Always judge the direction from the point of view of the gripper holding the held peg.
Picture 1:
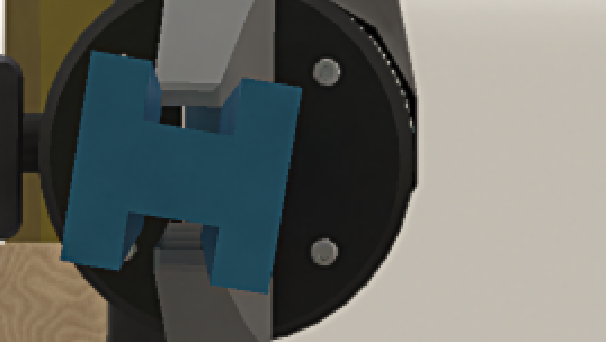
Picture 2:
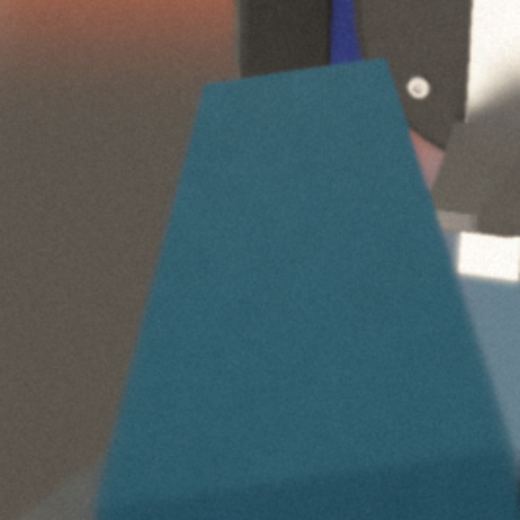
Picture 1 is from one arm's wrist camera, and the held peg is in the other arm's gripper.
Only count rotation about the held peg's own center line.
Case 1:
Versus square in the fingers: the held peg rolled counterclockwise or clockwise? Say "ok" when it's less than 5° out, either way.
Counterclockwise
